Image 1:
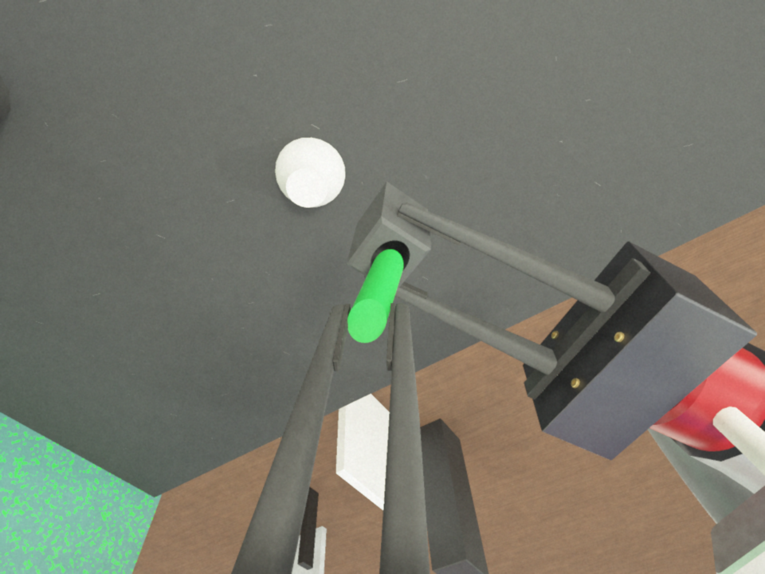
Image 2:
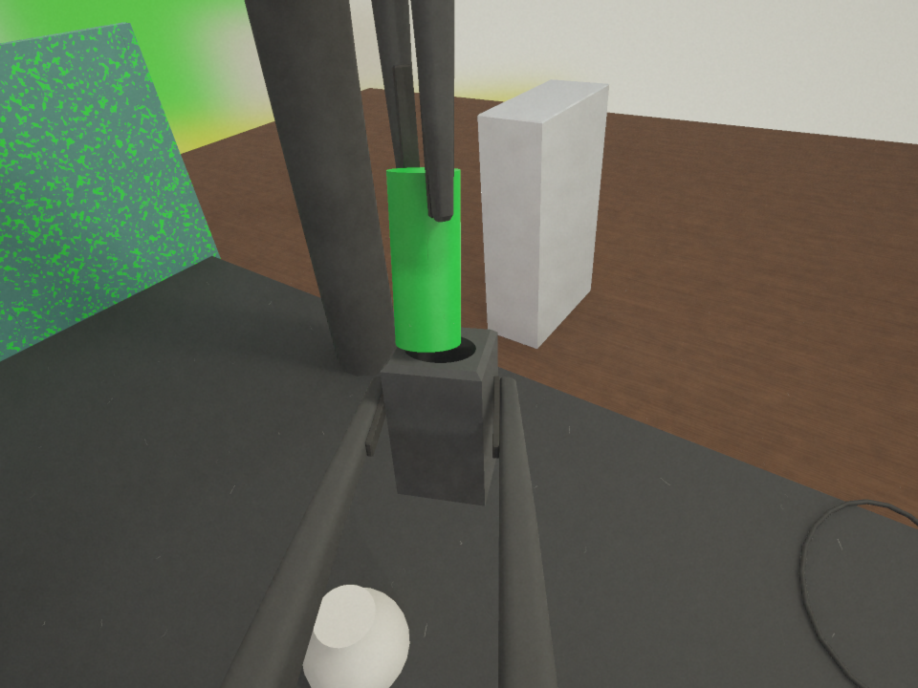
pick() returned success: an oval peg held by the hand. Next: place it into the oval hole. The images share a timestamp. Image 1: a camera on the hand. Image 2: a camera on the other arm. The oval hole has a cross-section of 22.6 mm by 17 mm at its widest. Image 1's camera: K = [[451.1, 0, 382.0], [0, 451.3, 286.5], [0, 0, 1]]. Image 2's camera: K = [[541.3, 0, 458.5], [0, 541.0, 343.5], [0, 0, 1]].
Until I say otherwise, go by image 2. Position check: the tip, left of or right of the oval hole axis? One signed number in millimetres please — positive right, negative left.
-3.4
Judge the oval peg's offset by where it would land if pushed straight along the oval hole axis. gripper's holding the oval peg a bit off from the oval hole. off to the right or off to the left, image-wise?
to the left
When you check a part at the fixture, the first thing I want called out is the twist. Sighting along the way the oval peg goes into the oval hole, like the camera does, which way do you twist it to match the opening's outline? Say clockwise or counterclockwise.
clockwise
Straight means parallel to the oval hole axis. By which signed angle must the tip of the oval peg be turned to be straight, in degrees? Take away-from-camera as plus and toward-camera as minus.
+7°
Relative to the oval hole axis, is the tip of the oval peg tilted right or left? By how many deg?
Left, 3°
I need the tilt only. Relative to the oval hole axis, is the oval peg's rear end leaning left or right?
Right
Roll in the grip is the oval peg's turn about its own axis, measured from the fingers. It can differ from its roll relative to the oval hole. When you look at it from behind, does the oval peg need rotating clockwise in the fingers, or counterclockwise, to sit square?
counterclockwise
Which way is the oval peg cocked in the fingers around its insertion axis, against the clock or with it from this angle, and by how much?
With the clock, 23°
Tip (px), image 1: x=387, y=268
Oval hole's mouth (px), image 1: x=389, y=260
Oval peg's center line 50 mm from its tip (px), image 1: x=367, y=320
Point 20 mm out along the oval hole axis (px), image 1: x=387, y=281
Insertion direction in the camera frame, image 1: [0.06, -0.52, 0.85]
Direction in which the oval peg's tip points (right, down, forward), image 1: [0.16, -0.43, 0.89]
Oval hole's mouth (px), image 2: x=439, y=347
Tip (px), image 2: x=428, y=342
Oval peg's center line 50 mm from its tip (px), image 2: x=423, y=172
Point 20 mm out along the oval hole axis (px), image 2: x=435, y=289
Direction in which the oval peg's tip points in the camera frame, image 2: [0.00, 0.92, 0.40]
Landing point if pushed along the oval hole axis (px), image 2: x=428, y=348
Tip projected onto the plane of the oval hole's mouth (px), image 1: x=387, y=266
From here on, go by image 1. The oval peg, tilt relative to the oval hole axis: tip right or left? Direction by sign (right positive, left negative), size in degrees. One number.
+7
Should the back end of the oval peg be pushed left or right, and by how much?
Right, 7°
